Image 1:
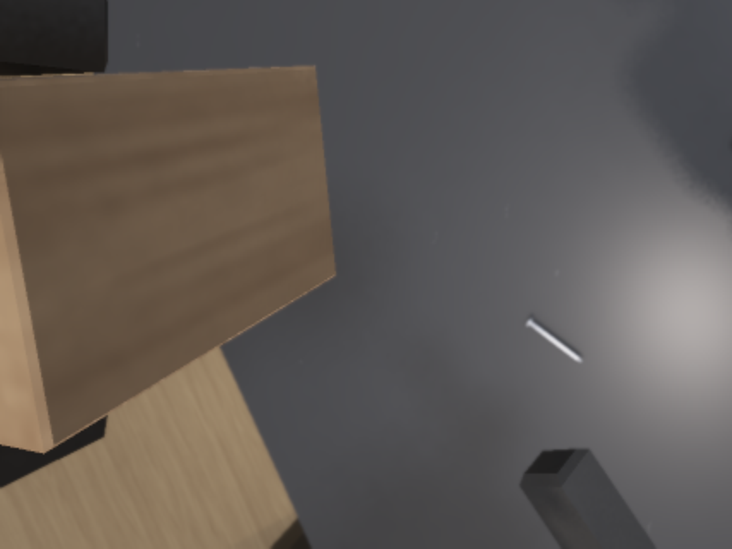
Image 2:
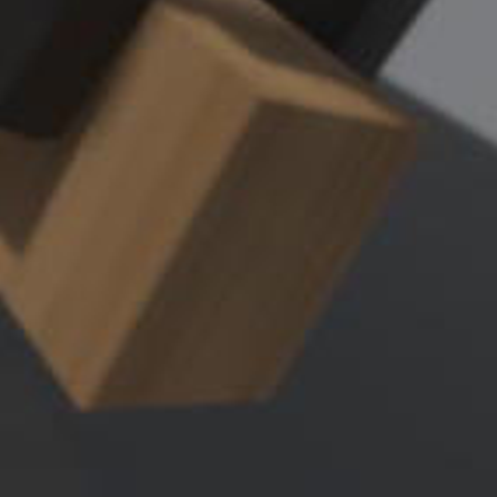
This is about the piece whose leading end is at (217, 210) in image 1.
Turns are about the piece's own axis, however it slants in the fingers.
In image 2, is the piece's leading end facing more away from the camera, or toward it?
toward
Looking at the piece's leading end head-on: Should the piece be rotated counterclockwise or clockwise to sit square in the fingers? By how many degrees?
9° clockwise
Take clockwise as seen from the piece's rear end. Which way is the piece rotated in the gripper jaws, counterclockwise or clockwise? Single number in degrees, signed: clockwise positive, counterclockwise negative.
9
